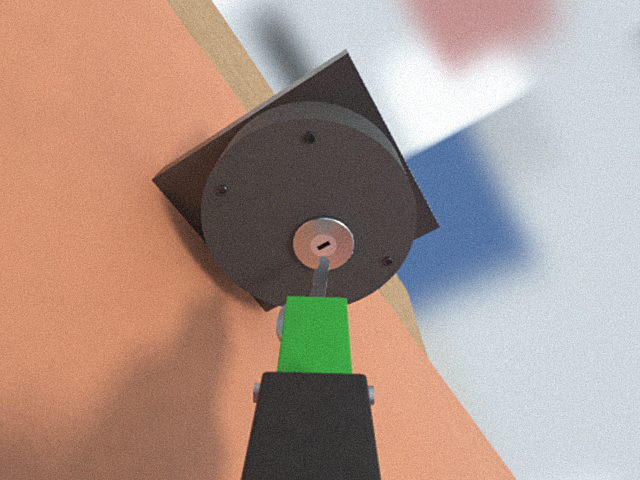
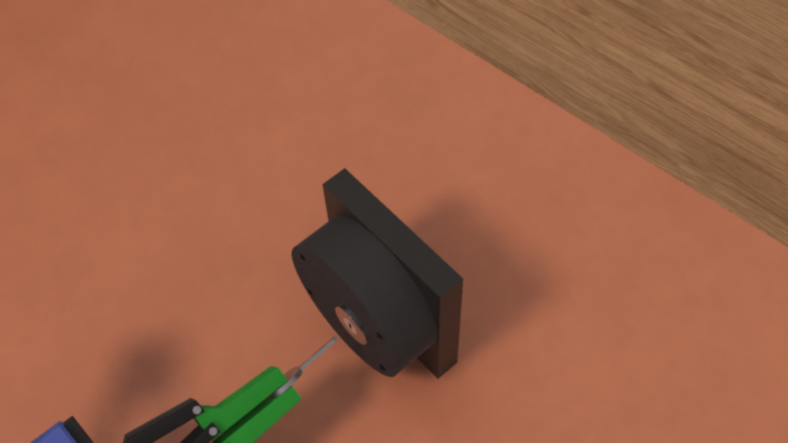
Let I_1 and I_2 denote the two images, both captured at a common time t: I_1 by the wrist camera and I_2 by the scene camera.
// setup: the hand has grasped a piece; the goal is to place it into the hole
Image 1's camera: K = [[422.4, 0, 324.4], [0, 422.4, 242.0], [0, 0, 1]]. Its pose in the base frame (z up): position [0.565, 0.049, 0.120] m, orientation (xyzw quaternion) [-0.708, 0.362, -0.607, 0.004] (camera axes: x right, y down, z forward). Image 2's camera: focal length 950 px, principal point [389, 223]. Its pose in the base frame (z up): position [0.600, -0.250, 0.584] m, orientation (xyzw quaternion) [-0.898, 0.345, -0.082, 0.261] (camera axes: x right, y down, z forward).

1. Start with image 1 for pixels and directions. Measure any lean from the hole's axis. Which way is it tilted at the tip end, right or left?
right
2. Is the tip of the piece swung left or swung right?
It's swung right.
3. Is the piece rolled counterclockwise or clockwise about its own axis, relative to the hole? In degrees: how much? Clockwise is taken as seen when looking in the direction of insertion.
33 degrees clockwise
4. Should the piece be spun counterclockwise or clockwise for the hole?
Counterclockwise
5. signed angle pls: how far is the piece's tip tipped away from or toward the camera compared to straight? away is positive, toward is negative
-3°
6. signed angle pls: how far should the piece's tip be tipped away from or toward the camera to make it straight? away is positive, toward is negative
+3°
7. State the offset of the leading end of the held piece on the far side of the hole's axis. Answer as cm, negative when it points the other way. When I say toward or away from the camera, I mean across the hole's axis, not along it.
0.00
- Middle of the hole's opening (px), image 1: [323, 245]
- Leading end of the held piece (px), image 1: [323, 257]
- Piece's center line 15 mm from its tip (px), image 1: [319, 278]
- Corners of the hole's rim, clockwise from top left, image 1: [316, 246], [328, 240], [331, 244], [318, 250]
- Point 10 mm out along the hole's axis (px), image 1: [323, 257]
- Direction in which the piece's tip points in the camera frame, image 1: [0.10, -0.55, 0.83]
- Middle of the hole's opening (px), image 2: [350, 326]
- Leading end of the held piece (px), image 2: [336, 336]
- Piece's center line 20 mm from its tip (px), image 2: [311, 358]
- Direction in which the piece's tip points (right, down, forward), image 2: [0.74, -0.63, 0.23]
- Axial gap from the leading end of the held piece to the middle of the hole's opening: 1.05 cm
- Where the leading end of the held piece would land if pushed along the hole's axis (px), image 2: [350, 326]
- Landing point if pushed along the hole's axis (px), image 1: [323, 245]
